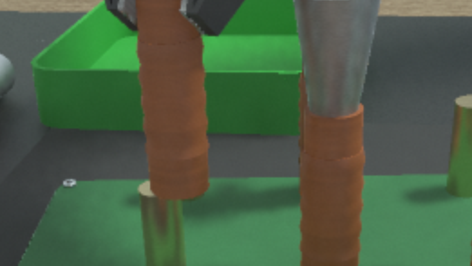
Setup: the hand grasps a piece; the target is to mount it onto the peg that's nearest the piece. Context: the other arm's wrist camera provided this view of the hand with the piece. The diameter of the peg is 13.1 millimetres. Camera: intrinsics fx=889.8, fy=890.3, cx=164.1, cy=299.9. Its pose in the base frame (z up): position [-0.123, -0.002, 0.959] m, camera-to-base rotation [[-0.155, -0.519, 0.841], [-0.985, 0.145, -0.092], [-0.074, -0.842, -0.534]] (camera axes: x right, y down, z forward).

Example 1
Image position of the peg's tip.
(159, 187)
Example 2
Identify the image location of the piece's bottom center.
(179, 187)
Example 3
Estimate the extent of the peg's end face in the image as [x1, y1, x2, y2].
[138, 178, 180, 196]
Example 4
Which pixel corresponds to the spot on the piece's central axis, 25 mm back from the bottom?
(174, 108)
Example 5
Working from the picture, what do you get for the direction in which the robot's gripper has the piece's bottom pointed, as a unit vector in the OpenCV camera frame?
[0.07, 0.84, 0.53]
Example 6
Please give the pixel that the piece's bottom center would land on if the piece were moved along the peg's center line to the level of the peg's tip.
(180, 190)
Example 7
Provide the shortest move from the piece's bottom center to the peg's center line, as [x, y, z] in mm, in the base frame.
[3.9, 5.7, 0.0]
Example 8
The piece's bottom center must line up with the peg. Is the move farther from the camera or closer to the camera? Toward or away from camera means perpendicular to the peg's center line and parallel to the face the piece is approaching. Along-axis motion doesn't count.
Farther
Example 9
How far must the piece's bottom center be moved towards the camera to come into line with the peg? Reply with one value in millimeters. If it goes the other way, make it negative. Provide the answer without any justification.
-3.1
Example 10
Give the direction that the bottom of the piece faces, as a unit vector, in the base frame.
[0.00, 0.00, -1.00]
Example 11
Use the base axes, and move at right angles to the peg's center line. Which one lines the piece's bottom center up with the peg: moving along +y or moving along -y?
+y
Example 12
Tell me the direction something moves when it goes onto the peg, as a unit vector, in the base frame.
[0.00, 0.00, -1.00]
